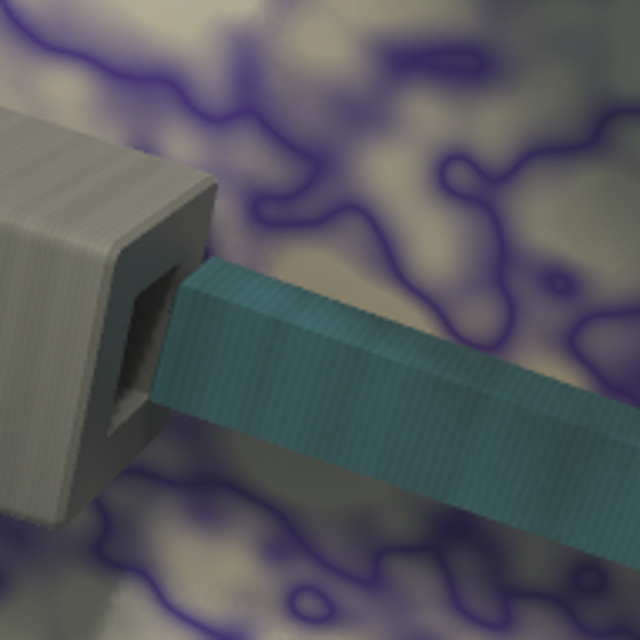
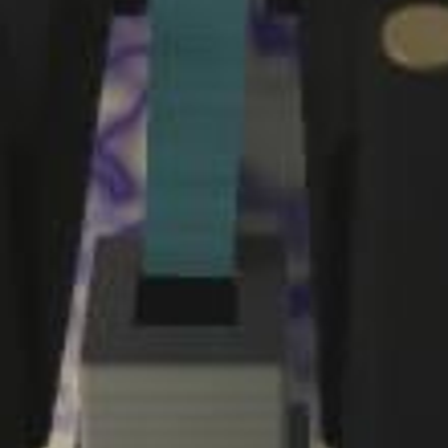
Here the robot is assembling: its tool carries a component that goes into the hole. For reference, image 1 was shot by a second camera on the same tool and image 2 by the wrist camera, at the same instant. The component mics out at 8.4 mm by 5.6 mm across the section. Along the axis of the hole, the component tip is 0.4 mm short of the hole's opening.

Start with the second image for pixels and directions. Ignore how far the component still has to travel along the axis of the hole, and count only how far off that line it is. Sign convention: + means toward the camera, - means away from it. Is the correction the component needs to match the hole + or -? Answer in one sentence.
The correction is +.
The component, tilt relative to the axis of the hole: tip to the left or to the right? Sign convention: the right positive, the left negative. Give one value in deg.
-3
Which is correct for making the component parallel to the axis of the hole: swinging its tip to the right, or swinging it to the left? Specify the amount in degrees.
3° right
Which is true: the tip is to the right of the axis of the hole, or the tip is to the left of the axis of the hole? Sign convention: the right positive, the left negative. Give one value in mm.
0.3
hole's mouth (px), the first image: x=144, y=348
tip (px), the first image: x=177, y=326
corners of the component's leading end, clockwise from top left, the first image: x=176, y=282, x=209, y=254, x=179, y=367, x=145, y=399
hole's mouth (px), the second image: x=186, y=295
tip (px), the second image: x=188, y=256
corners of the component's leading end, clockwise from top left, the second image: x=146, y=233, x=232, y=236, x=232, y=280, x=143, y=277
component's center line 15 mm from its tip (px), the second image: x=194, y=129
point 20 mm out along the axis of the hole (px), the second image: x=183, y=122
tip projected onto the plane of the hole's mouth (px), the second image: x=188, y=259
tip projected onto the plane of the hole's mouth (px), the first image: x=172, y=324
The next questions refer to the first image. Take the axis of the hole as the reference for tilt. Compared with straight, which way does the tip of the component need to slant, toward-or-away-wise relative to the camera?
Away from the camera
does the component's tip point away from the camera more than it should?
no
